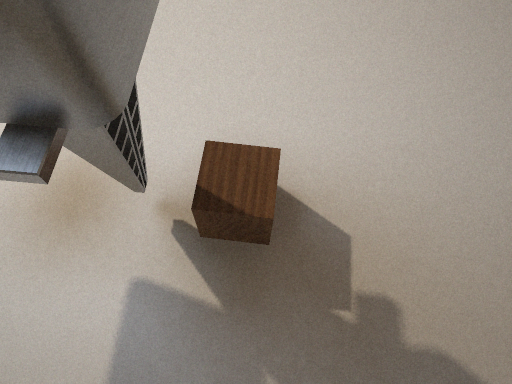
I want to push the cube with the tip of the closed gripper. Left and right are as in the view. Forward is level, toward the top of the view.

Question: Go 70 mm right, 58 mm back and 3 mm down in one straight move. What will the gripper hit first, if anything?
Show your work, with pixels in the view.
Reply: Path of the gripper's tip: (141, 185) to (271, 296)
Height above the table: 19 mm to 16 mm
After 34 mm, a finger hits the cube at (191, 206).
Answer: The cube
